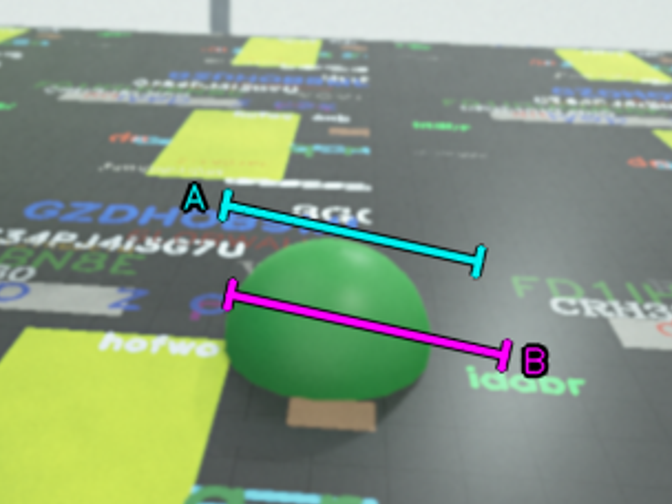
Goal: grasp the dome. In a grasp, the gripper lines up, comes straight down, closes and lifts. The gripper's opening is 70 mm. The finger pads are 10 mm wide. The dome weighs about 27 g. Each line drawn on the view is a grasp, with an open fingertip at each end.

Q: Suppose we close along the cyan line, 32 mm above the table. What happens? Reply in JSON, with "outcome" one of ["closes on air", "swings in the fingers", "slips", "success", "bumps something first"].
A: {"outcome": "closes on air"}
